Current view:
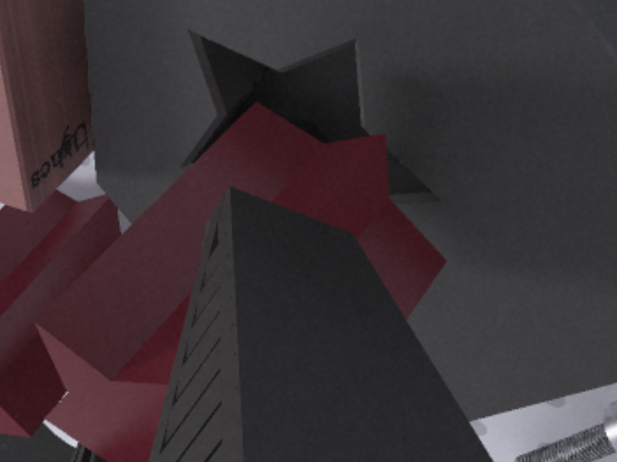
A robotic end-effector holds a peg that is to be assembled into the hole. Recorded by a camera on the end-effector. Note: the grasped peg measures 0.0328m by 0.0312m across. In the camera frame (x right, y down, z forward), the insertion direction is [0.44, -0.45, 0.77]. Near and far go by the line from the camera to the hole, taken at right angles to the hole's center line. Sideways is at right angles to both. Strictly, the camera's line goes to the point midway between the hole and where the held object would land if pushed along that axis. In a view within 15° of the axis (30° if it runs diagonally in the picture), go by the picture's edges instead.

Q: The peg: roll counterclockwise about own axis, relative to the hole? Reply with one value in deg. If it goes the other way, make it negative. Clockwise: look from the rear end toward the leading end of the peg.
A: -3

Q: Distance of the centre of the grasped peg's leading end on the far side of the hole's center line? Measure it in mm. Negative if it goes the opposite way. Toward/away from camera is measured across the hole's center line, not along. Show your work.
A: Leading end at (335, 198), hole at (293, 144)
Gap along the axis ≈ 8.4 mm
Pushed straight in, it lands at (357, 163)
Its miss has a component of 21.3 px closer to the camera
Scale that way ≈ 5.04 px/mm
Offset = 21.3 / 5.04 = 4.2 mm
=> -4.2

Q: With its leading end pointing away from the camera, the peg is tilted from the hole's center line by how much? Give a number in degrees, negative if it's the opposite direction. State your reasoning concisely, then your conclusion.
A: Leading end at (335, 198)
30 mm back along its center line: (205, 353)
If it were straight, that would be at (235, 351)
The difference has a component of 22.3 px farther from the camera
At about 5.14 px/mm, that's 22.3 / 5.14 = 4.3 mm
Its rear end leans asin(4.3 / 30) = 8° that way, so its leading end points closer to the camera
=> -8

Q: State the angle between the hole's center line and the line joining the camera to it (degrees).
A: 44 degrees
